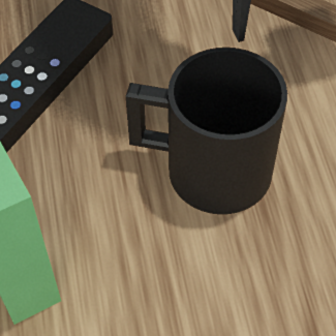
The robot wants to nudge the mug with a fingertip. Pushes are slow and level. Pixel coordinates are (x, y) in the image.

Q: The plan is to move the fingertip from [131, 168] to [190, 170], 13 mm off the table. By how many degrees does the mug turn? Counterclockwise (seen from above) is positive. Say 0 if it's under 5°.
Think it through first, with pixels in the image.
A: In the image, it goes mostly right.
The center of mass is at [214, 137]. Projected to the push's height, it's at [212, 157].
The push's line passes below the center of mass.
Pushing right, below the center of mass, turns it counterclockwise.
Answer: 8
